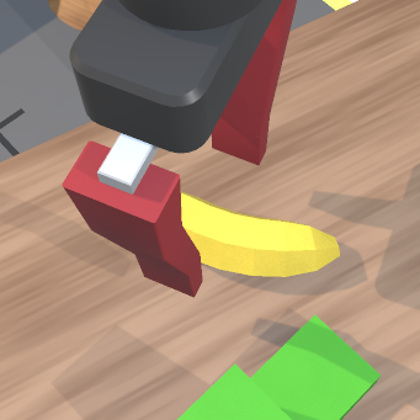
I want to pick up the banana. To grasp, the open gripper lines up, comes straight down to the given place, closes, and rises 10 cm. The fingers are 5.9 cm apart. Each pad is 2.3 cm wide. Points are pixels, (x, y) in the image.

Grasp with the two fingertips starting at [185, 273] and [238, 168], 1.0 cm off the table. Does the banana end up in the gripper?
Yes.
